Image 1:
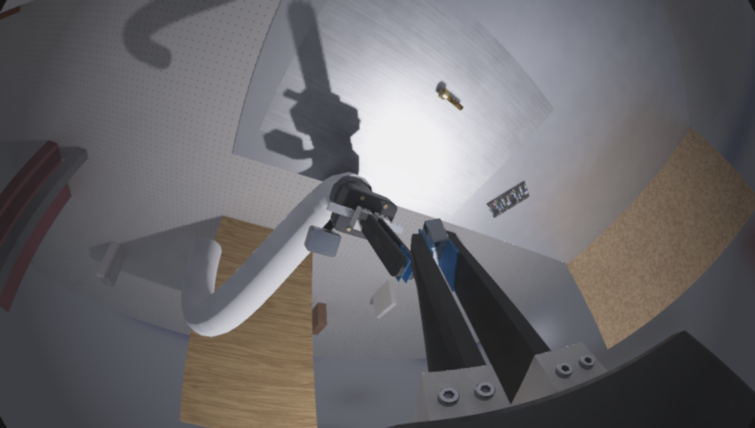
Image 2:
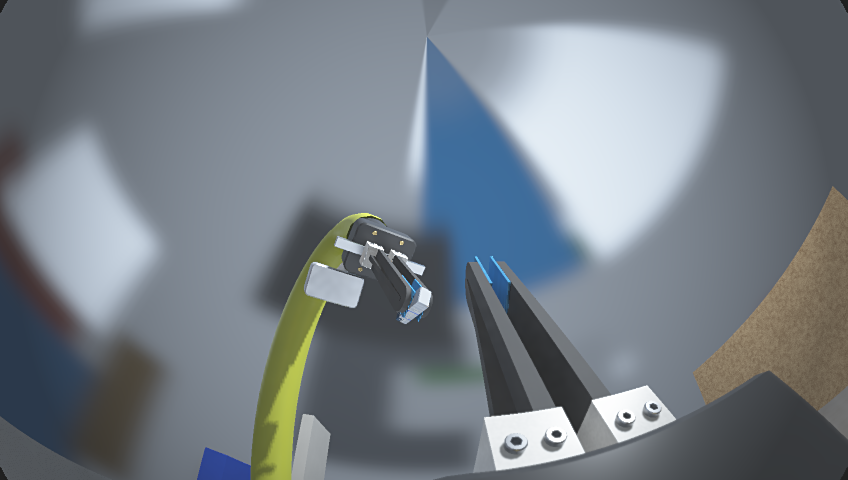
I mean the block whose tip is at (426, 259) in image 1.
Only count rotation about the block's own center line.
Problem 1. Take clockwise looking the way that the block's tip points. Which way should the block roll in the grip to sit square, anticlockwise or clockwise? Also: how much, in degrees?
13° clockwise
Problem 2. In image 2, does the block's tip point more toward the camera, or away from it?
toward
